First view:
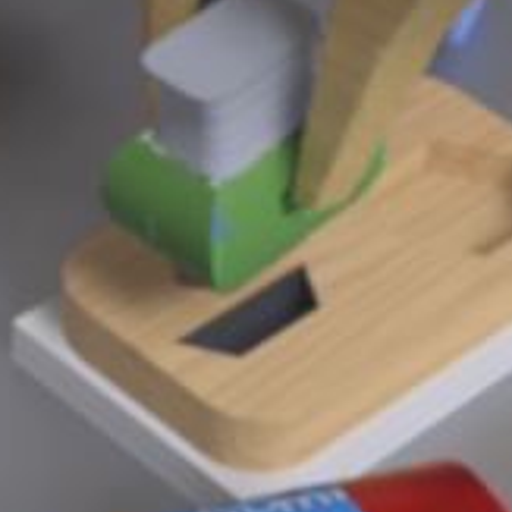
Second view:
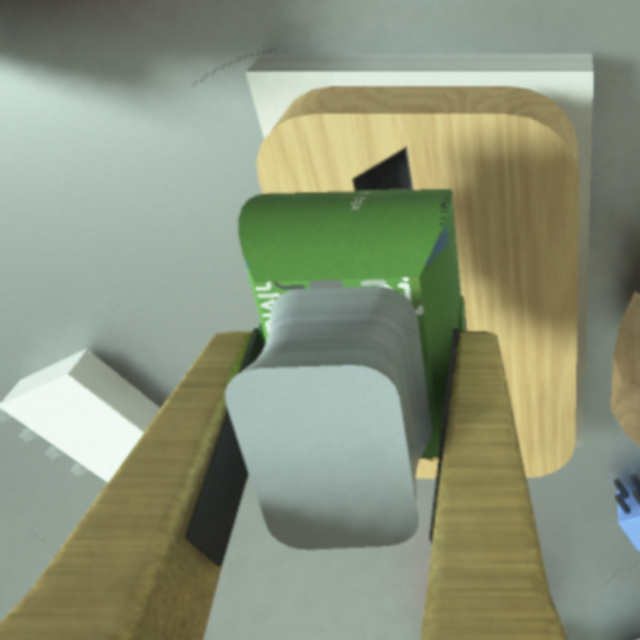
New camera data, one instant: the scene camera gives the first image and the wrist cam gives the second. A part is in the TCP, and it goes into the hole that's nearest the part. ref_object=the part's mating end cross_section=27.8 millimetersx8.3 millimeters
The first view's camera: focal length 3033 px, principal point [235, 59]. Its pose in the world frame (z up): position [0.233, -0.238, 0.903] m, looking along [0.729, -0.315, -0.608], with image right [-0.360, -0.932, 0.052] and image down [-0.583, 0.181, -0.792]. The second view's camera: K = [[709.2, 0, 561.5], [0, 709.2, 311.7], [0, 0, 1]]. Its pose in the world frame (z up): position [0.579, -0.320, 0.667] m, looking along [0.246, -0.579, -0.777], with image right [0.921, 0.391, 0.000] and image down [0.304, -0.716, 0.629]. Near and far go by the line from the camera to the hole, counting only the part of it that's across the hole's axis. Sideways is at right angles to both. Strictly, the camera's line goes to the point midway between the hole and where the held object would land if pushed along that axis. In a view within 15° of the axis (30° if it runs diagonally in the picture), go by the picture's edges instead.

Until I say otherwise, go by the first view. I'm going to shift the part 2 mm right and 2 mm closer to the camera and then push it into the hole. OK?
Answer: No. Swing the part's tail end 7° right and 3° farther from the camera, pivoting on its tip. Then make that move, and slide it straight in.
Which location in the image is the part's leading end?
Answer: [253, 255]
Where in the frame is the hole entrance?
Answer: [259, 316]
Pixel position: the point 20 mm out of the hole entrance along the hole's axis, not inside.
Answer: [266, 226]
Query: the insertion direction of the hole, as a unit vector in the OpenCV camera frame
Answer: [-0.05, 0.79, 0.61]
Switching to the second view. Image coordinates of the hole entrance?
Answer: [390, 226]
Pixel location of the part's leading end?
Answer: [391, 265]
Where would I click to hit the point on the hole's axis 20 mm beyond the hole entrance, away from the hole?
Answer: [366, 294]
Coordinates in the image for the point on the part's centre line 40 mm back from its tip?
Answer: [341, 426]
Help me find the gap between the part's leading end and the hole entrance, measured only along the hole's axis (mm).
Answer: 12 mm
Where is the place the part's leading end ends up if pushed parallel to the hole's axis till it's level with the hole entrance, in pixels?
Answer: [403, 226]
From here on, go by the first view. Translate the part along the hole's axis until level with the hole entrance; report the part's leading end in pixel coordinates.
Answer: [249, 309]
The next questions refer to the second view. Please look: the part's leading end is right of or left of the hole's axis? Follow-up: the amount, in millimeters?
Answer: Right, 2 mm
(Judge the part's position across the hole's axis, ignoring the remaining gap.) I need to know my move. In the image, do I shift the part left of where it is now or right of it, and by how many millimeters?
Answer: Left of it, 2 mm
